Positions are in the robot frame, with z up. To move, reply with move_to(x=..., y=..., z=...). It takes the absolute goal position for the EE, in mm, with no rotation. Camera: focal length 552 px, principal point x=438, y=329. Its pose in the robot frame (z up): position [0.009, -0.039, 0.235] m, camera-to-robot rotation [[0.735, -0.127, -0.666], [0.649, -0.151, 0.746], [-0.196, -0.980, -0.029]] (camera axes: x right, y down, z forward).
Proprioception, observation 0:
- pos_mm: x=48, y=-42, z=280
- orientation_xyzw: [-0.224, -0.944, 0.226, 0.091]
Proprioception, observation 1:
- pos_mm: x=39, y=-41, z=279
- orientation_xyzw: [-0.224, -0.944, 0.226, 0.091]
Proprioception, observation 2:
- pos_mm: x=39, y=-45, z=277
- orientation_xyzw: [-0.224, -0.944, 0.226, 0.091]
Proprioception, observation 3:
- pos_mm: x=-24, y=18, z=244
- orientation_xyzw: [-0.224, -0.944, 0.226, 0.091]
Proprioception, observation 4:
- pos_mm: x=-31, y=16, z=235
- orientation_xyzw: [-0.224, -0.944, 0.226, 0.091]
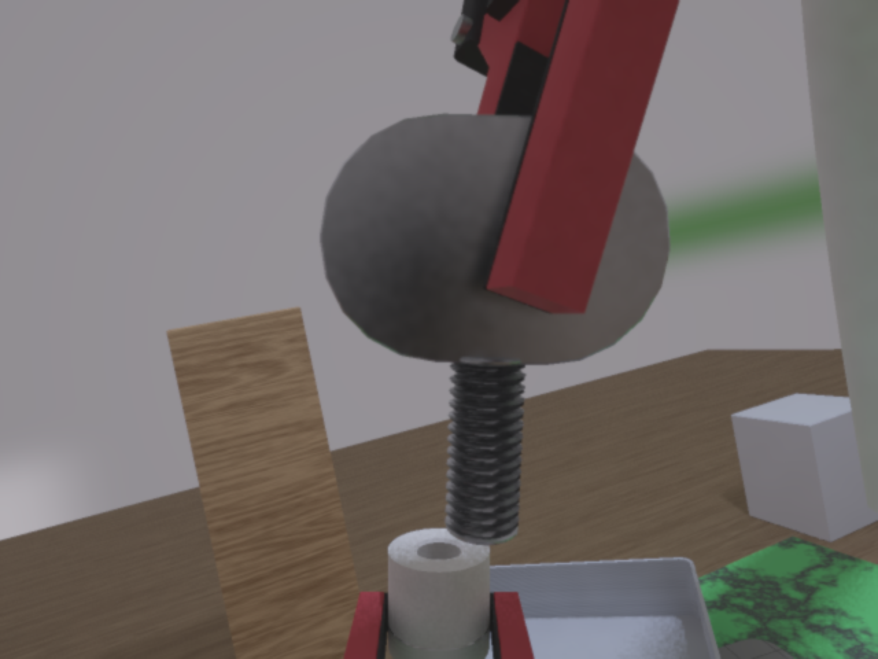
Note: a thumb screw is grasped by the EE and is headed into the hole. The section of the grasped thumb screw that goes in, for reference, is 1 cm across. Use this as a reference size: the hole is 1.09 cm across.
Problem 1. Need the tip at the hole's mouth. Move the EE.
move_to(x=-80, y=54, z=208)

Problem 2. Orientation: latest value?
[-0.224, -0.944, 0.226, 0.091]
